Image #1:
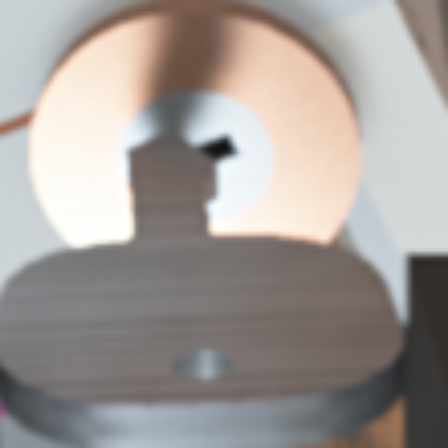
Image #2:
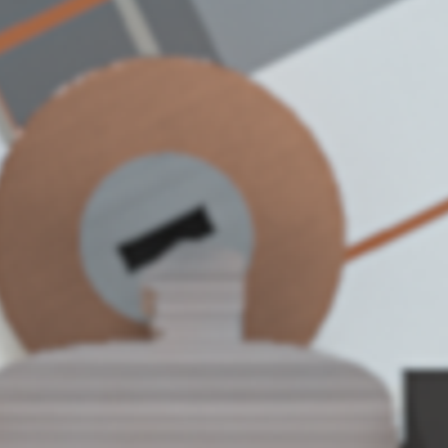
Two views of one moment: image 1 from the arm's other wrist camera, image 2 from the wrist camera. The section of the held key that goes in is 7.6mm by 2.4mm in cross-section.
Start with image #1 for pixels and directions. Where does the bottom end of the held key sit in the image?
[168, 147]

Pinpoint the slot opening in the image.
[194, 158]

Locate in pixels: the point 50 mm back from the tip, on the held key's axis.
[208, 421]

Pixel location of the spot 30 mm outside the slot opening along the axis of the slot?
[177, 369]

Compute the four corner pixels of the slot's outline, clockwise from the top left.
[147, 163], [229, 131], [242, 154], [161, 186]

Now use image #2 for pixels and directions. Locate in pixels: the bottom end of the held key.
[195, 257]

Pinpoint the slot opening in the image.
[166, 239]

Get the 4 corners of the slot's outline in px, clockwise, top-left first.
[114, 246], [203, 202], [218, 232], [129, 275]

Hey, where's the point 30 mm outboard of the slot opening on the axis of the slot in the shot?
[192, 296]

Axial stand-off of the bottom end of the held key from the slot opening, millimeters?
0.5 mm

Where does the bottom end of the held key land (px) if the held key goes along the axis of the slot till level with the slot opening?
[195, 256]

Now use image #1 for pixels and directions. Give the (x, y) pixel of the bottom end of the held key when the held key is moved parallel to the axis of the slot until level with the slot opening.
[168, 144]

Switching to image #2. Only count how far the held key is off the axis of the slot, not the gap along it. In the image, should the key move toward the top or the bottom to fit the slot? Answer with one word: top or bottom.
top

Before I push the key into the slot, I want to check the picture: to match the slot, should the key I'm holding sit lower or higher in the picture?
higher

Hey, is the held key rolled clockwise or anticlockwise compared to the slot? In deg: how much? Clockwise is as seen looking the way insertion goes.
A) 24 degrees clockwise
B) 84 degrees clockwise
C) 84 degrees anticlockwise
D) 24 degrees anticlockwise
A

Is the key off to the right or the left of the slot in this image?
The right

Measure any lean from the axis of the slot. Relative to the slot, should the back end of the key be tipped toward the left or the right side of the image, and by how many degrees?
Toward the right side, 6 degrees

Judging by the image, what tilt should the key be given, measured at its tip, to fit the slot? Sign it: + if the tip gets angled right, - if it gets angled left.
-6°

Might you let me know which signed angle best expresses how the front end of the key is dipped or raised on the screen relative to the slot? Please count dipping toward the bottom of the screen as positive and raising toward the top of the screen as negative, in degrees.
-11°

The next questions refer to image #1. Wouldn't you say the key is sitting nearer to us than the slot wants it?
Yes

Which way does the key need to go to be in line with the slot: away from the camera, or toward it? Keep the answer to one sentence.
It needs to go away from the camera.

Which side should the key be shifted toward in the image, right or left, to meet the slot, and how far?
Right, 2.4 mm

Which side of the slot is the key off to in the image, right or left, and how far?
Left, 2.4 mm

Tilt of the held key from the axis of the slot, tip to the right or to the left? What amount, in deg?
Left, 5 degrees
